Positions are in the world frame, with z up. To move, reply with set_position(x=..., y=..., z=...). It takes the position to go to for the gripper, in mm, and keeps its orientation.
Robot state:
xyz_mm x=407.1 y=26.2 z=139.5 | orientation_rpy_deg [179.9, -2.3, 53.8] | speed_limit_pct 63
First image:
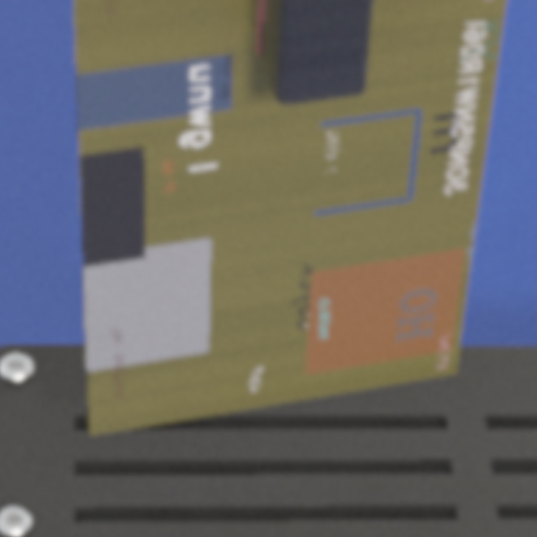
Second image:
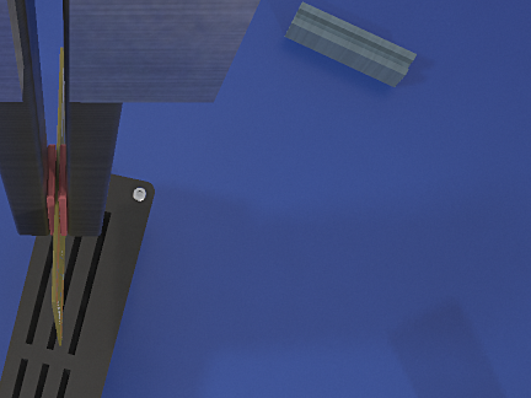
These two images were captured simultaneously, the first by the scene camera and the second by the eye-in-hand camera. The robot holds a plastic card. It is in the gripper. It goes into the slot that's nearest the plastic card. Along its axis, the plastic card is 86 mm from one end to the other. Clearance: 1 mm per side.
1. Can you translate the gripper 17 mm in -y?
set_position(x=407.1, y=9.2, z=139.5)
